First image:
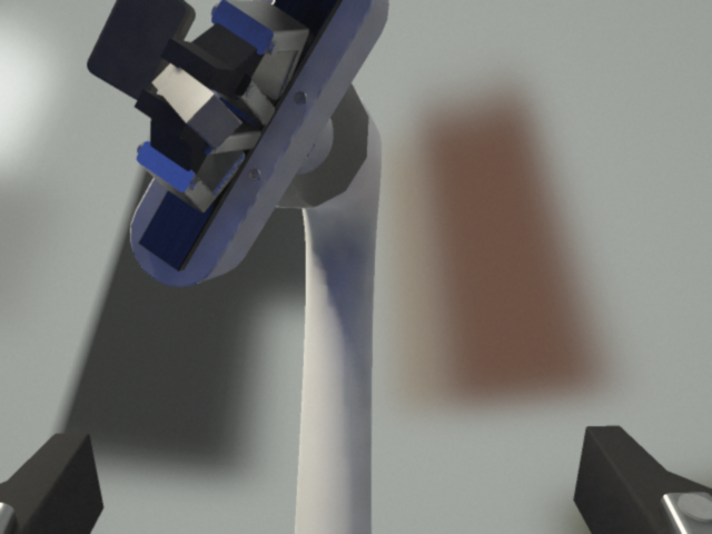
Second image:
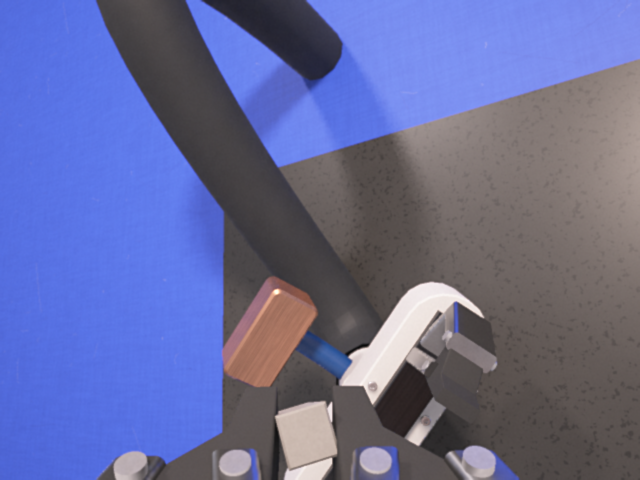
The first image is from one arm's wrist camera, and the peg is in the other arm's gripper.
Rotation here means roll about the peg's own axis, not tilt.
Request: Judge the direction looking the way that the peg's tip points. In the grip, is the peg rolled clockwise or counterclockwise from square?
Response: Counterclockwise
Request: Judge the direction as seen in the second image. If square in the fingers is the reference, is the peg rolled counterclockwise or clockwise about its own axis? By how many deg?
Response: 15° counterclockwise
